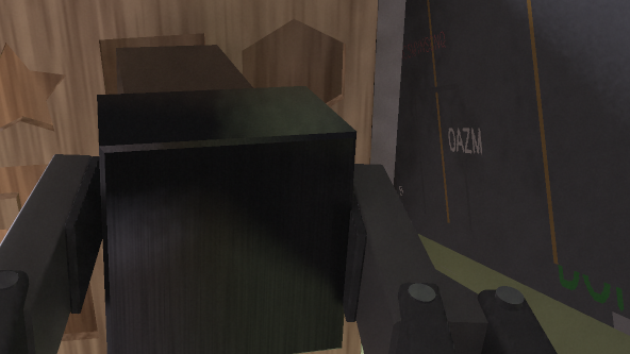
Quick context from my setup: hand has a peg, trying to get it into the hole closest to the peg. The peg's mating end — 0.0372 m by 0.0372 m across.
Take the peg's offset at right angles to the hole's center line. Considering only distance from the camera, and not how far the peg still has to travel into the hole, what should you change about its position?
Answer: Move it farther from the camera
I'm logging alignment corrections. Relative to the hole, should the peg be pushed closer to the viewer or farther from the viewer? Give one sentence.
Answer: It should be pushed farther from the viewer.
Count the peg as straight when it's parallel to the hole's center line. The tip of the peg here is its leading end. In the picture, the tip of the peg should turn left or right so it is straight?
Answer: right
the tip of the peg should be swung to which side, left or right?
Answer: right
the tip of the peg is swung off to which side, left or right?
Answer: left
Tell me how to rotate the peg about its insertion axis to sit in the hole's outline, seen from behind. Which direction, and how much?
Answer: Counterclockwise, 4 degrees
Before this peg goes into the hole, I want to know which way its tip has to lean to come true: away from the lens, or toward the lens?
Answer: Toward the lens
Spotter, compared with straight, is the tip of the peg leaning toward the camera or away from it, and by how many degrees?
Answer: Away from the camera, 8°
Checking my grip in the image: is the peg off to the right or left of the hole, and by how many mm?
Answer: Right, 4.5 mm
